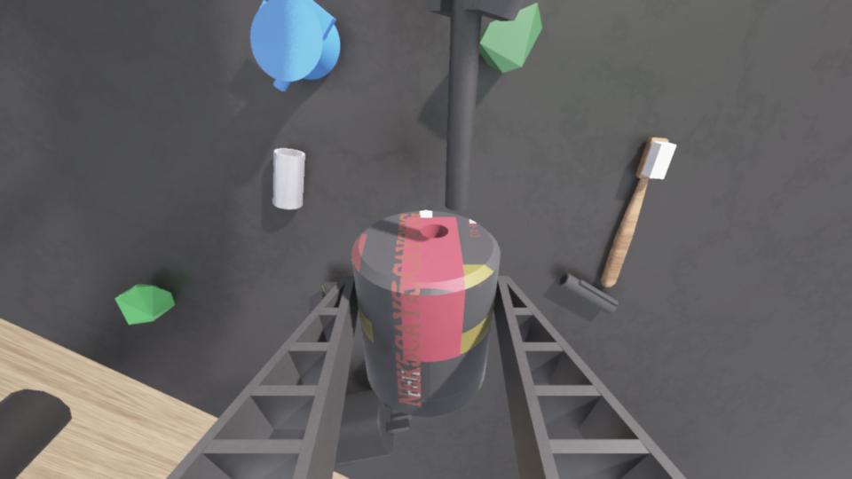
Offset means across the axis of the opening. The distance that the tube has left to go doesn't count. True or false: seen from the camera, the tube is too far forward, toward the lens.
True
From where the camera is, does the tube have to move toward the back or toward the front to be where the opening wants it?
back
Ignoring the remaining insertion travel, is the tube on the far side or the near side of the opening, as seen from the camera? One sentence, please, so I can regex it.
It is on the near side.
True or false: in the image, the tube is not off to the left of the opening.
True
